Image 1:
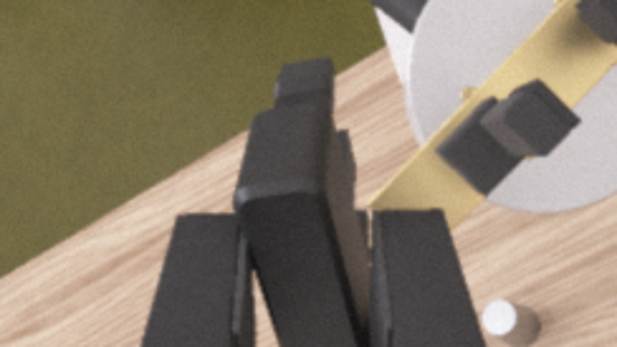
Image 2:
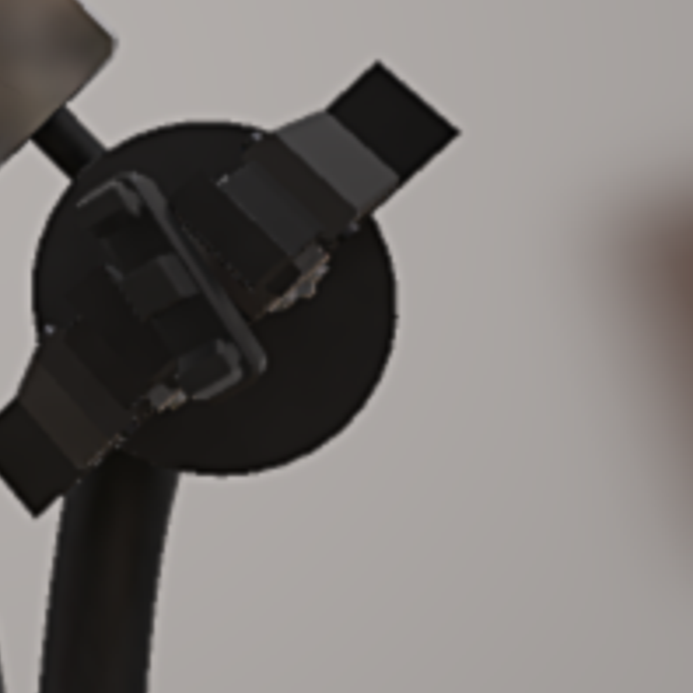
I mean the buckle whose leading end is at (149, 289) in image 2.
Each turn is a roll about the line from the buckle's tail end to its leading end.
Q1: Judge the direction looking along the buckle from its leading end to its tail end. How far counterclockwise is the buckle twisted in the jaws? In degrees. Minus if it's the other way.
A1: -12
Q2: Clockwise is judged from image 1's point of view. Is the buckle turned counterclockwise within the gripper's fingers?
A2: yes
